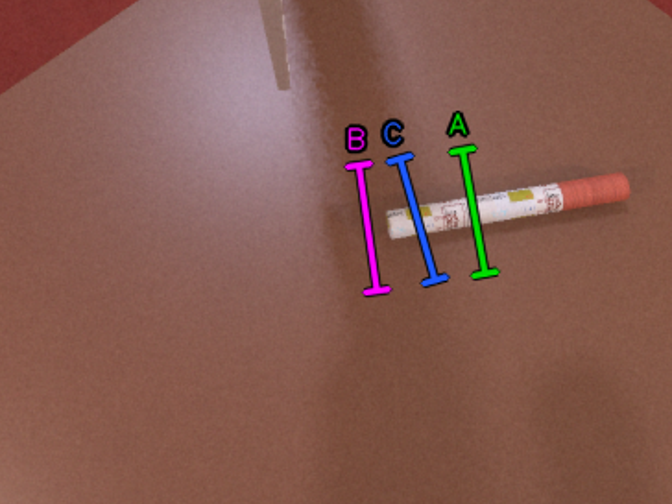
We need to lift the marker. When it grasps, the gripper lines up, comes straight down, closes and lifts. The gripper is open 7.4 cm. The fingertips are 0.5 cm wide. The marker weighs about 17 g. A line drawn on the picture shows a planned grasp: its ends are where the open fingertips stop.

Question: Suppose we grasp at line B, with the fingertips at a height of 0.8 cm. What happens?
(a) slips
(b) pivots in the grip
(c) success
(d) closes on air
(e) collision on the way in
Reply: d
